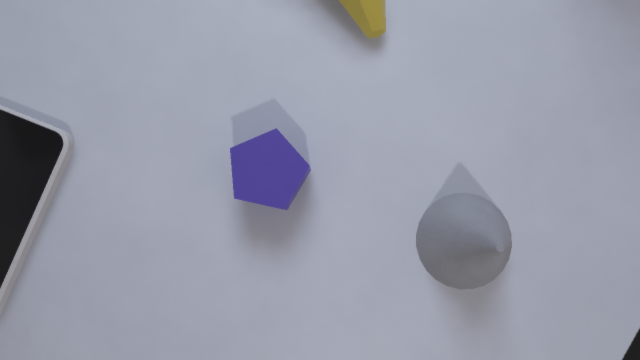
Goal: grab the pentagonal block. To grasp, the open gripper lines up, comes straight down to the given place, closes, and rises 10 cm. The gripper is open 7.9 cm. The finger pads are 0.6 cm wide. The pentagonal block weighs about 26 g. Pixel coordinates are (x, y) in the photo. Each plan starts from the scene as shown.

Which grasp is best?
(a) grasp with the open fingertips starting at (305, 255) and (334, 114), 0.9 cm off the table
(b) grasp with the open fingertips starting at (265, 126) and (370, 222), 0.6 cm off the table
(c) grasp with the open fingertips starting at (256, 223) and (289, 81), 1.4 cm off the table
(c)

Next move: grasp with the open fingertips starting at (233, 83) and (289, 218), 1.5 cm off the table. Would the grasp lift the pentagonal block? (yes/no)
yes

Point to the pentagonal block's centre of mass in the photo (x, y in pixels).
(269, 172)

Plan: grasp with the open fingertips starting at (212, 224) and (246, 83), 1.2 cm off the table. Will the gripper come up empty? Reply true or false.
true

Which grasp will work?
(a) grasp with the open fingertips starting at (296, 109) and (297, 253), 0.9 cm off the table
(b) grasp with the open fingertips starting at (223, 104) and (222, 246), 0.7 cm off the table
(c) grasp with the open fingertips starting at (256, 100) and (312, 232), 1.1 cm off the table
(c)

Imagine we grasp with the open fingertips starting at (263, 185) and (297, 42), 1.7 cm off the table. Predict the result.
A finger hits the pentagonal block on the way in.

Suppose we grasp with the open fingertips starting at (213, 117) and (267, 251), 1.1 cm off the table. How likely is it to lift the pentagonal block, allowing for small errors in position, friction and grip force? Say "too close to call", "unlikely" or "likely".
too close to call
